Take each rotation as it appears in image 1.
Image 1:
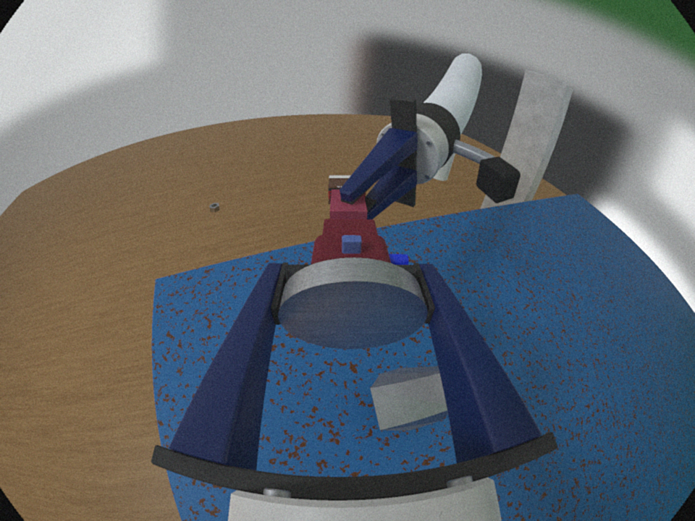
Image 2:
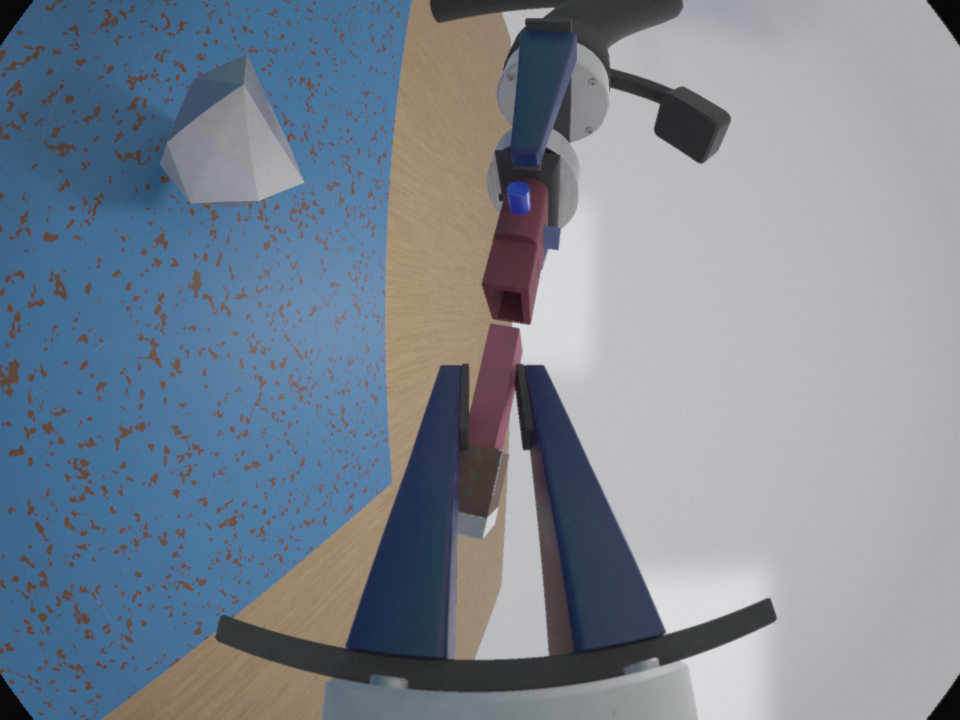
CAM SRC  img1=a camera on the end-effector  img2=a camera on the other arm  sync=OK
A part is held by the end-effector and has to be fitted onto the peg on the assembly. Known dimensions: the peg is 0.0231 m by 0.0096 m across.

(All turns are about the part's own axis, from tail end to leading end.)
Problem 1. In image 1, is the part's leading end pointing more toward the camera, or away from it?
away
